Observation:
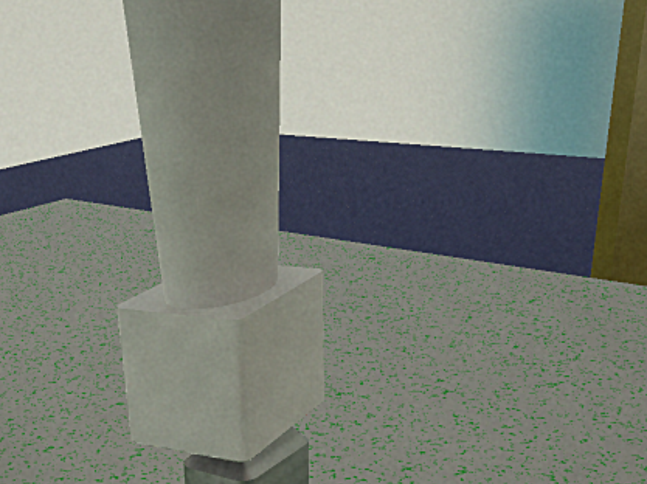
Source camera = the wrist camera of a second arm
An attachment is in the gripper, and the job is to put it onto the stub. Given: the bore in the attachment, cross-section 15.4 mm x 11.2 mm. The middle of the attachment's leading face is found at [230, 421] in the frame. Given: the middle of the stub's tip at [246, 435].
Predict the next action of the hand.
Roll the attachment 6 deg clockwise, as seen from its top. Move the attachment 0.18 cm right and 0.05 cm farther from the camera. Then push it straight on.
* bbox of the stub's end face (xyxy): [199, 415, 292, 457]
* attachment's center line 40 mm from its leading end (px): [206, 46]
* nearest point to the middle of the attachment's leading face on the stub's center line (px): [245, 418]
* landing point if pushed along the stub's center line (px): [231, 438]
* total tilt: 1 deg
